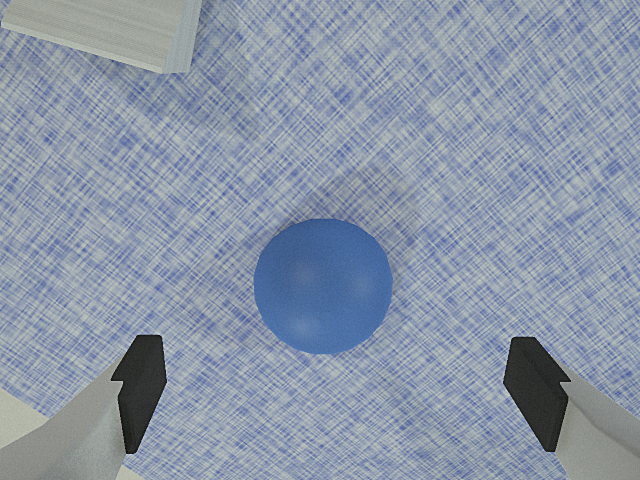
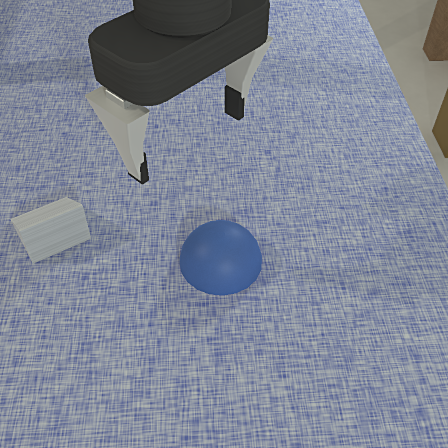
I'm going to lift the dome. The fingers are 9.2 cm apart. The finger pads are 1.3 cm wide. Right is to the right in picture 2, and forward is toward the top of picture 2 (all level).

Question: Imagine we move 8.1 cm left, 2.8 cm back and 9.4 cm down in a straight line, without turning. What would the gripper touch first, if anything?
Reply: Nothing
